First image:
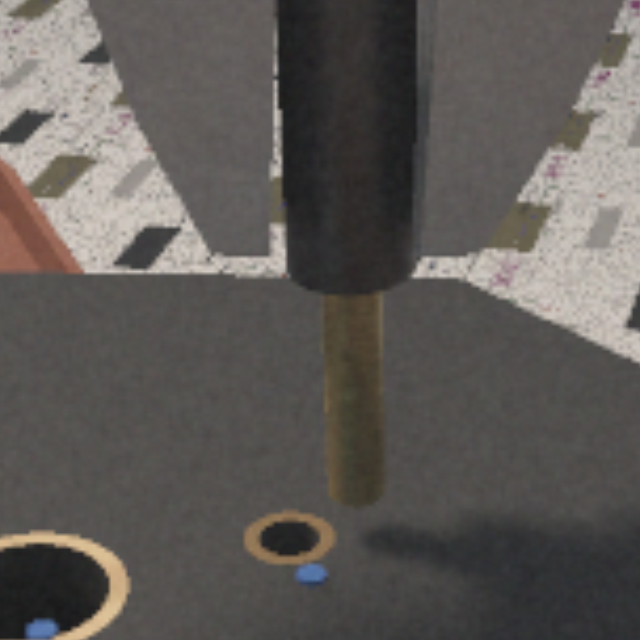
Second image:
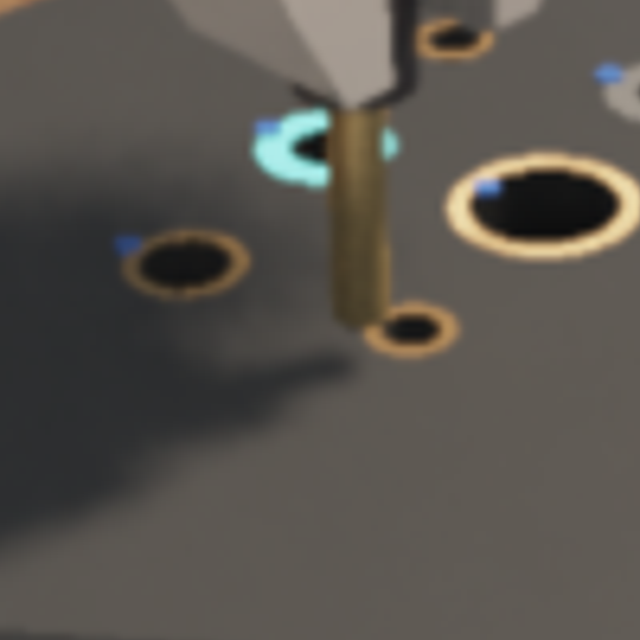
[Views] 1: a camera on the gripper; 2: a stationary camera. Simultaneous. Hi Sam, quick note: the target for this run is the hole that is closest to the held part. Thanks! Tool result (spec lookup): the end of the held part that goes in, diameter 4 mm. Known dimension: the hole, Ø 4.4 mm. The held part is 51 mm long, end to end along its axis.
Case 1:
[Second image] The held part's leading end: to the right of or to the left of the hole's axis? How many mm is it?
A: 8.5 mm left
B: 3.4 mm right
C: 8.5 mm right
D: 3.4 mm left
D

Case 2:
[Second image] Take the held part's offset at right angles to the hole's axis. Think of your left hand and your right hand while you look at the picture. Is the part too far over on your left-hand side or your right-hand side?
It's too far over on the left-hand side.

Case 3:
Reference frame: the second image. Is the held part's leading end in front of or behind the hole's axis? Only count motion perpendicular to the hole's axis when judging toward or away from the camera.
in front
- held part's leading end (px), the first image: (356, 497)
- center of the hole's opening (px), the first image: (289, 538)
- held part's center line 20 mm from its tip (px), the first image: (350, 237)
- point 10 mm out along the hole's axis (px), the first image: (286, 418)
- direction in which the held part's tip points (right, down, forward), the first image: [0.06, 0.82, 0.58]
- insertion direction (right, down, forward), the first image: [0.04, 0.82, 0.58]
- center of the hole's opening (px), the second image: (411, 330)
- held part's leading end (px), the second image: (361, 320)
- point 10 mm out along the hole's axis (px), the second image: (407, 204)
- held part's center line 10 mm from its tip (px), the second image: (357, 190)
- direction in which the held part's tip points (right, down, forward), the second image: [0.06, 0.78, 0.63]
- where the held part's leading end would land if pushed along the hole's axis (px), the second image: (362, 358)
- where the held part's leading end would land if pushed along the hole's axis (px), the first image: (356, 533)

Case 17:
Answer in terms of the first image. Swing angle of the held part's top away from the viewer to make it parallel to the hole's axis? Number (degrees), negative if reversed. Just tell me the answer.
0

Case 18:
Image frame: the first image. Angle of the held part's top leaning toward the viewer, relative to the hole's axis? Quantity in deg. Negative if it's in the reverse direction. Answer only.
0

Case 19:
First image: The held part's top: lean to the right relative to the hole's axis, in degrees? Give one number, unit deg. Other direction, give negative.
-1
